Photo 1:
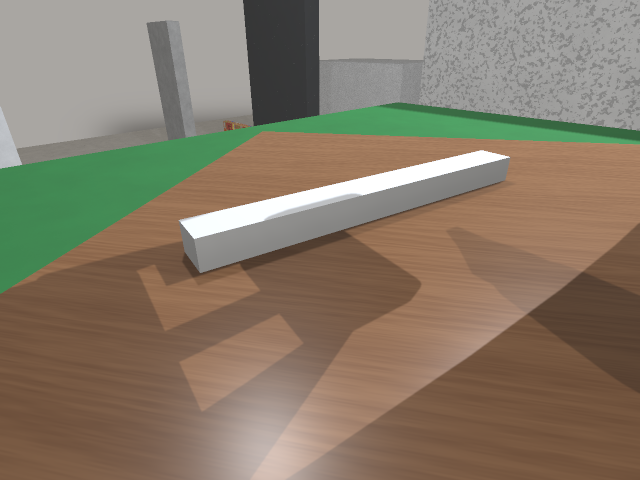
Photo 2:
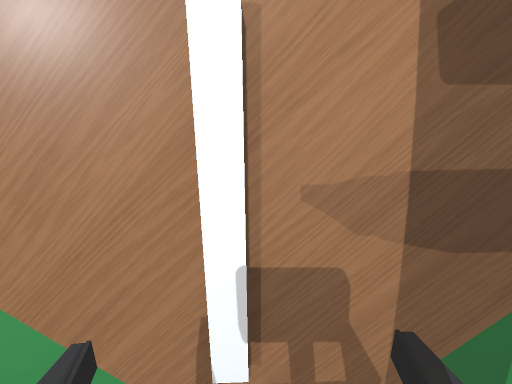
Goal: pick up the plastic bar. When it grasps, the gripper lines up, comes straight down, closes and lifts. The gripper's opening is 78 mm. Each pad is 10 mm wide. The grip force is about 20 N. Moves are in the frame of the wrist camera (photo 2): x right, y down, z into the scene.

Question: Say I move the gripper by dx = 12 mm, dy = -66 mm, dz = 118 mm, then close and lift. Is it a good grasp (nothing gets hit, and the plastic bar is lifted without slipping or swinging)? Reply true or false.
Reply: false

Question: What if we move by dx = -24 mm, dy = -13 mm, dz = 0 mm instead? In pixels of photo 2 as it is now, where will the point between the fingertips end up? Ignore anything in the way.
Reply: (153, 299)

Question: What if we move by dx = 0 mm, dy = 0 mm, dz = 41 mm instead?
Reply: (248, 303)

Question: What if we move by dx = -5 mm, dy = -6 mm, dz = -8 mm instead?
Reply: (223, 338)

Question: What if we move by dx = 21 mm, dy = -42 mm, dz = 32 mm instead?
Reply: (309, 189)

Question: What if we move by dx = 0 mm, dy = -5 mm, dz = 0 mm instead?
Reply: (245, 330)

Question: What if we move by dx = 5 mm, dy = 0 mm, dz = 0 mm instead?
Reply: (265, 348)

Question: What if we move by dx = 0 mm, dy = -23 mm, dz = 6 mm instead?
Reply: (246, 255)
